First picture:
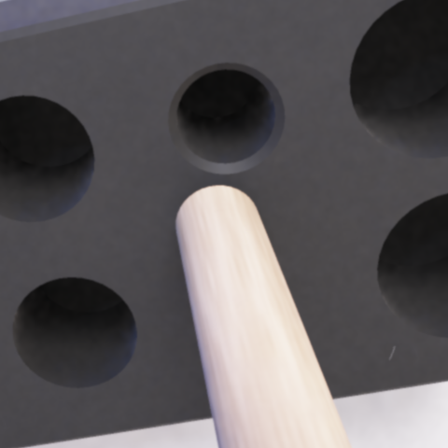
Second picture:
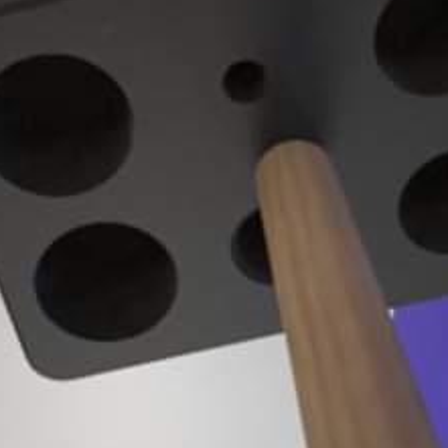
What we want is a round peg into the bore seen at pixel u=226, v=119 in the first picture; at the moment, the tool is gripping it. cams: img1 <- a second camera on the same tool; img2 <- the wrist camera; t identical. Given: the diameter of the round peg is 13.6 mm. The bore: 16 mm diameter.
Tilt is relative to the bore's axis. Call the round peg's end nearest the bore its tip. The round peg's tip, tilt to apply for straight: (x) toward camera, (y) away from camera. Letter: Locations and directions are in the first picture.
y

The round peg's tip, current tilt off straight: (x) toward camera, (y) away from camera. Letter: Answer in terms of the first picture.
x

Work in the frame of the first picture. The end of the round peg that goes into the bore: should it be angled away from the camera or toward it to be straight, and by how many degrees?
Away from the camera, 4°

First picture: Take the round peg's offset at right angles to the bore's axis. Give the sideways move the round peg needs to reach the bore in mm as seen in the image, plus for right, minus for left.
+4.8 mm

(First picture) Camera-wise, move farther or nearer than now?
Nearer

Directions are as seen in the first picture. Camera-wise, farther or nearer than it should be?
Farther

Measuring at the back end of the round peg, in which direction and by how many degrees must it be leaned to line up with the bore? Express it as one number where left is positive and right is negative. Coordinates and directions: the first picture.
+3°

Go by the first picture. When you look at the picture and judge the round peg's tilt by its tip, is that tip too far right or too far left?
The tip is too far left.

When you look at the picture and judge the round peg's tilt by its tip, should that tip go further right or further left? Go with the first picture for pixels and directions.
The tip should go further right.
